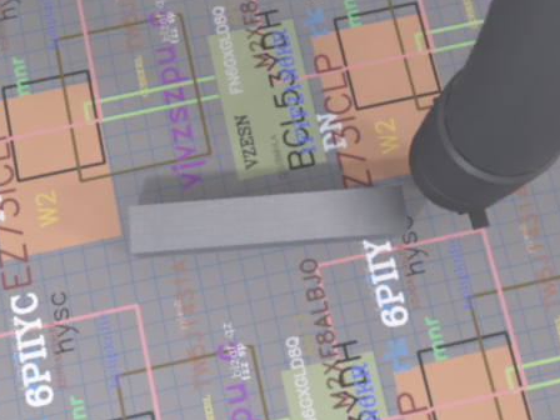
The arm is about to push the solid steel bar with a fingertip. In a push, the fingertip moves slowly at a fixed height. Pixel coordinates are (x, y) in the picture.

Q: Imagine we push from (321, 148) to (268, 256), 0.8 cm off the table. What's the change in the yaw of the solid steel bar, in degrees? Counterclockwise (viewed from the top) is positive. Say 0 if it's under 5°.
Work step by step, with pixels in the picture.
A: In the picture, it goes mostly down.
The center of mass is at (267, 222).
The push's line passes right of the center of mass.
Pushing down, right of the center of mass, turns it clockwise.
Answer: -31
